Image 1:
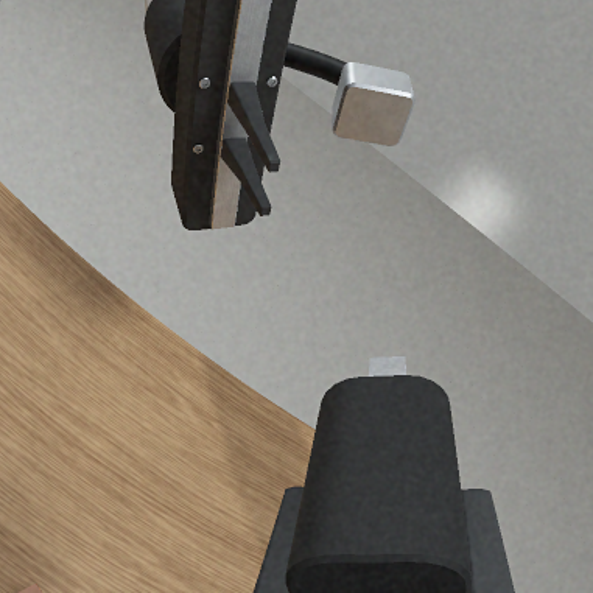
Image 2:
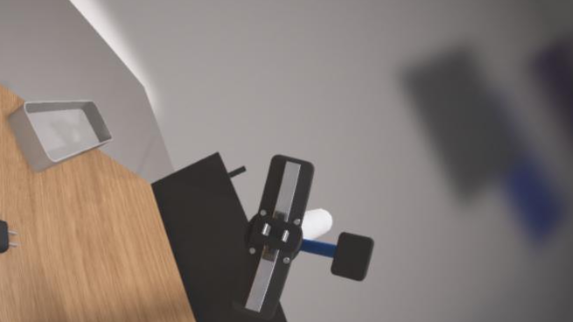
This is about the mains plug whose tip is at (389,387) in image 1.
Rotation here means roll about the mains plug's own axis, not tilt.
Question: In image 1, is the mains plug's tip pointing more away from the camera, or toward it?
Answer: Away

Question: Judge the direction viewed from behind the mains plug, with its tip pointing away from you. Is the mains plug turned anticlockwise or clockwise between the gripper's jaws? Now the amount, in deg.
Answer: Anticlockwise, 3 degrees
